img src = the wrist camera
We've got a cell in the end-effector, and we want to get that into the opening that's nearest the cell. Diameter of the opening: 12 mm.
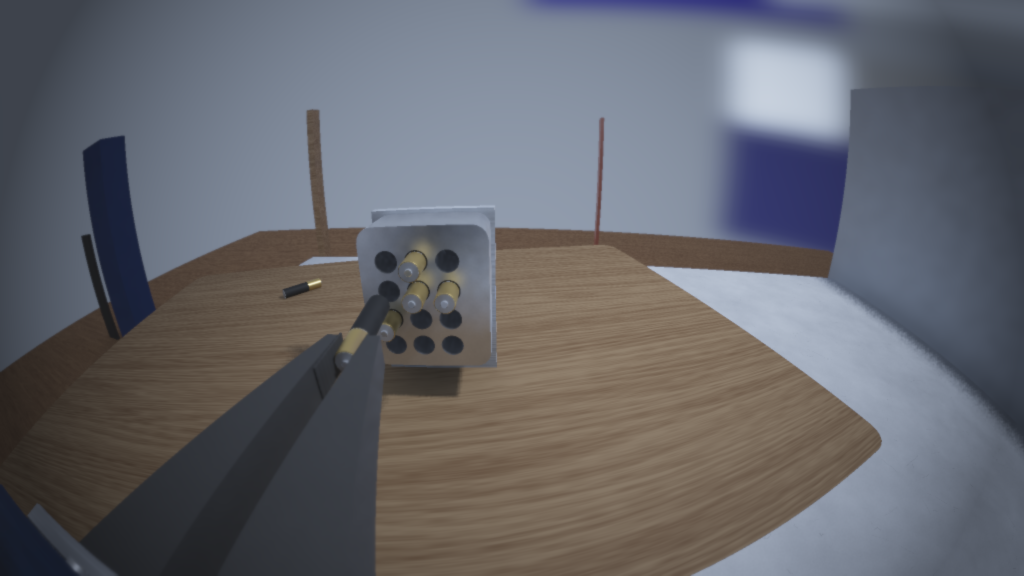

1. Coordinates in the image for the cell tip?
(378, 304)
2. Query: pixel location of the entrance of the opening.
(389, 291)
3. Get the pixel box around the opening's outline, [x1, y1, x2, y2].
[378, 280, 400, 302]
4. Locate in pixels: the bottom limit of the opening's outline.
(390, 302)
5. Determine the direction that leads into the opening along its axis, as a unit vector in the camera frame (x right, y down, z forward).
[-0.02, -0.37, 0.93]
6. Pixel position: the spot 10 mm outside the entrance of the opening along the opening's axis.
(383, 299)
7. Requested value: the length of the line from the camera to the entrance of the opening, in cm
19.6 cm
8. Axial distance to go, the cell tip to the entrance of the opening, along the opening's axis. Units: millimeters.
24.6 mm
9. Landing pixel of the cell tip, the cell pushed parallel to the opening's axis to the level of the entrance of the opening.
(392, 284)
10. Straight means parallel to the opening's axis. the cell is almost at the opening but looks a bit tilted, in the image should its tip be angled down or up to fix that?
its tip should be angled down.
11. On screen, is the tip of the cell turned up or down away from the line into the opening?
up
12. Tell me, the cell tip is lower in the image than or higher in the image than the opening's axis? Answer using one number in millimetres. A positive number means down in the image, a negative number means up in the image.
-3.6
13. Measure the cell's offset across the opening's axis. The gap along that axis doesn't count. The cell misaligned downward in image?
No
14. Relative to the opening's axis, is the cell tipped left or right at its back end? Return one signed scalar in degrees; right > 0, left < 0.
0.5
